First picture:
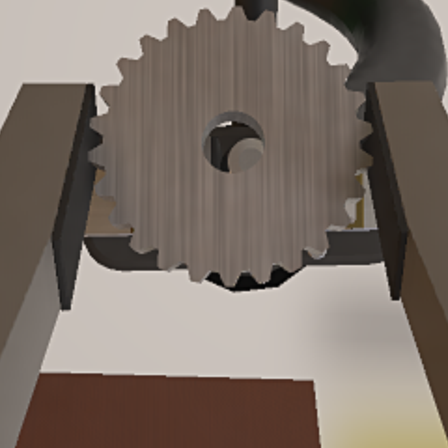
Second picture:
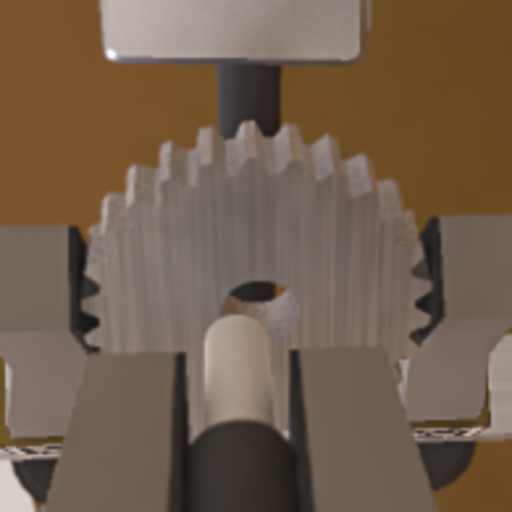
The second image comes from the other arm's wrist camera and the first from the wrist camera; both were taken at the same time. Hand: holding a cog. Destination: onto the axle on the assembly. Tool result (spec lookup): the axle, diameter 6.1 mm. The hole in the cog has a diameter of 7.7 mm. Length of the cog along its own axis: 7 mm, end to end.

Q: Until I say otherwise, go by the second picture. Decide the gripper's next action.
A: Swing the cog's back end 4° further from the camera, pivoting on its leading end. Shift the cog 2.3 mm to the left and 1.1 mm further from the camera. Then guide it straight on.
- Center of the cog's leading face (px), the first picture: (233, 150)
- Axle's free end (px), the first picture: (251, 160)
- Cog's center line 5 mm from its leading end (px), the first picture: (233, 144)
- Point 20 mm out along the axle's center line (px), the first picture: (252, 148)
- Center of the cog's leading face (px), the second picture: (259, 312)
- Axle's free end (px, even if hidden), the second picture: (236, 334)
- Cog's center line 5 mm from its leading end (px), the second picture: (257, 284)
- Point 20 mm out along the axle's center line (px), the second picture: (234, 239)
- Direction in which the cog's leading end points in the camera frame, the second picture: [0.12, 0.59, -0.80]
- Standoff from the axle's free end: 2.1 mm
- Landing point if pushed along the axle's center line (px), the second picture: (260, 323)
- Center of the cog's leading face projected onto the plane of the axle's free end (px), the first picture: (233, 152)
